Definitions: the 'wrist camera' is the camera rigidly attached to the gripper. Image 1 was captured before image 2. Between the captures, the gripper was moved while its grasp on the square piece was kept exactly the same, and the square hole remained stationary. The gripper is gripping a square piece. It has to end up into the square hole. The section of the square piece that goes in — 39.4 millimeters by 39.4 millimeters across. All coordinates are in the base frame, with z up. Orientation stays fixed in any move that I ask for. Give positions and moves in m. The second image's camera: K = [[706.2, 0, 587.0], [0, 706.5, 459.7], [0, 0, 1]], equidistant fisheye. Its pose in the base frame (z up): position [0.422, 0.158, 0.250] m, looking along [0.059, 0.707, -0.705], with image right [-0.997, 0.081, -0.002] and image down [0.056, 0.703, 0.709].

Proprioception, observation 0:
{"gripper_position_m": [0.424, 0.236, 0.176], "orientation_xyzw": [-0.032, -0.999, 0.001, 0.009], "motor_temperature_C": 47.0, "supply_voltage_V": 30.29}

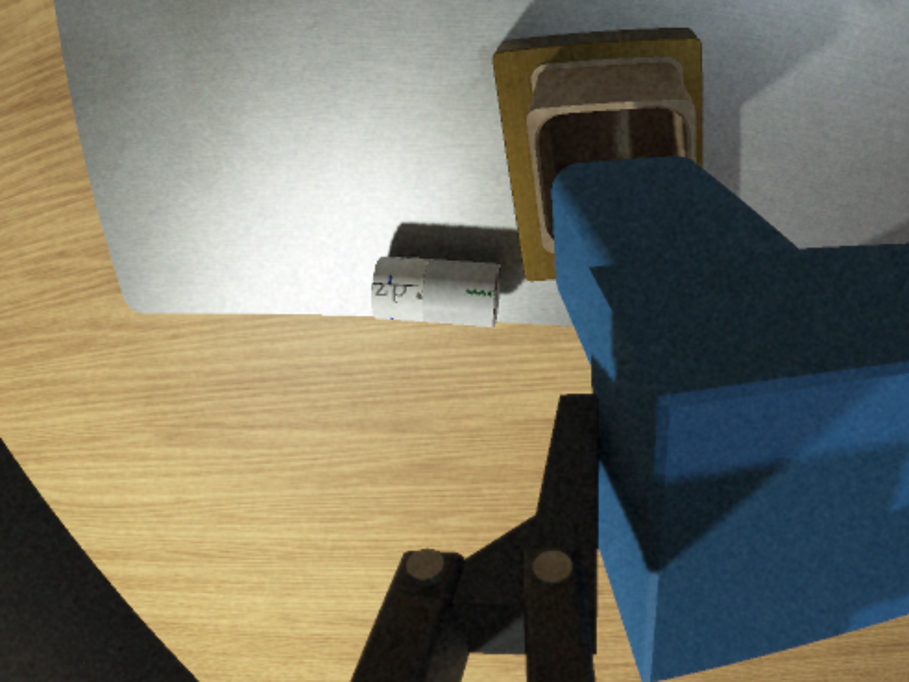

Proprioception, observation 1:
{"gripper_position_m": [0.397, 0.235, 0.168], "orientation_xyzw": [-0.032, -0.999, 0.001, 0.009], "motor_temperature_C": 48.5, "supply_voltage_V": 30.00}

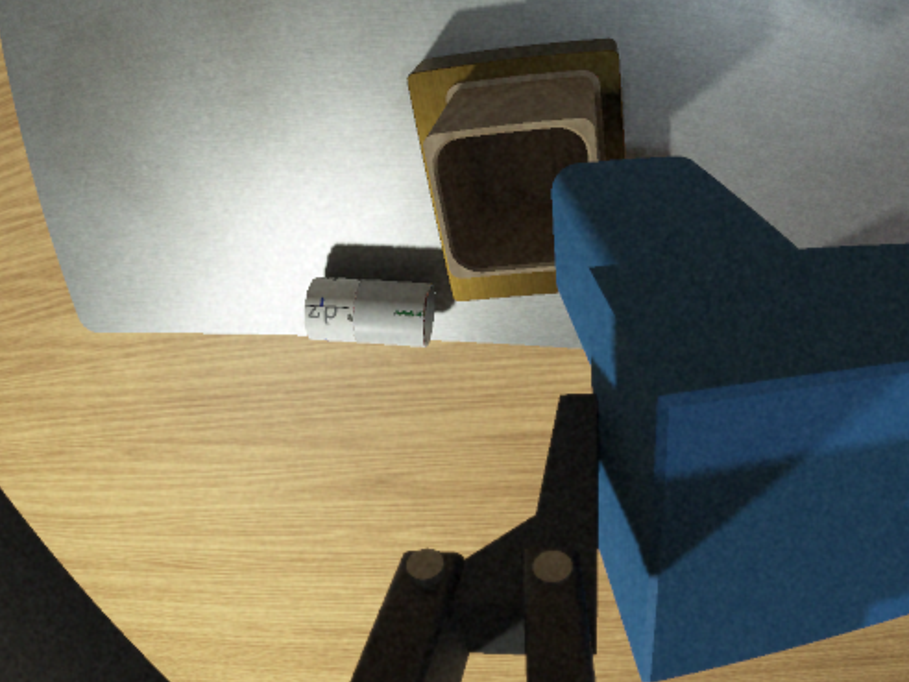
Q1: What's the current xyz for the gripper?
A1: [0.397, 0.235, 0.168]
